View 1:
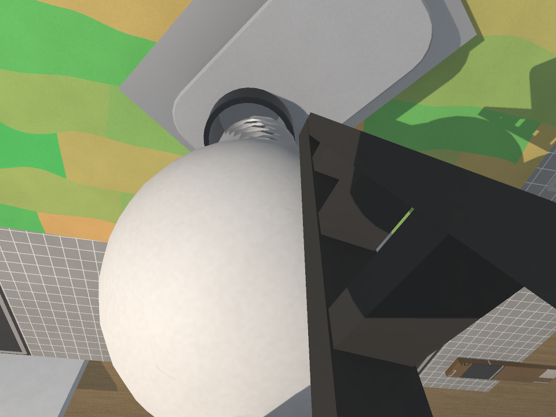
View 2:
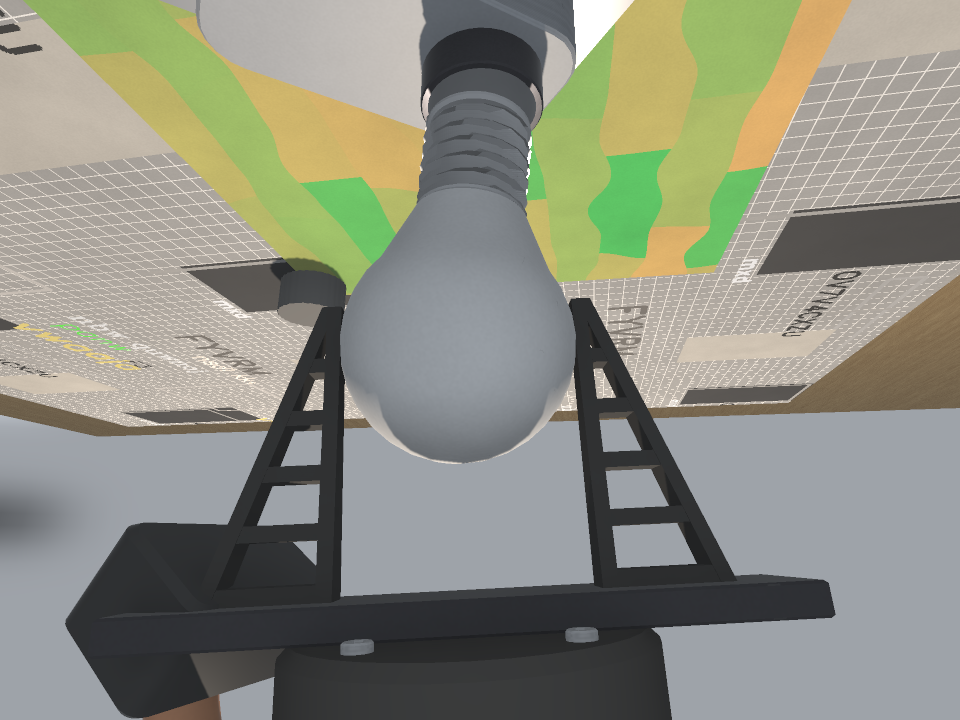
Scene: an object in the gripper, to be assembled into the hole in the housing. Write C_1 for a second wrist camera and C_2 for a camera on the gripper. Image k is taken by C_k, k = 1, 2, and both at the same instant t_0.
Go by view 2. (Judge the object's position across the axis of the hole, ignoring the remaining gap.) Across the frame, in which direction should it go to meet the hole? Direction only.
right
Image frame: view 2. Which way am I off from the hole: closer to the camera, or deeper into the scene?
Closer to the camera.
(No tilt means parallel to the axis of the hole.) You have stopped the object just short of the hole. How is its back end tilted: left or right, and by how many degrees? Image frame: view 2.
Left, 4°
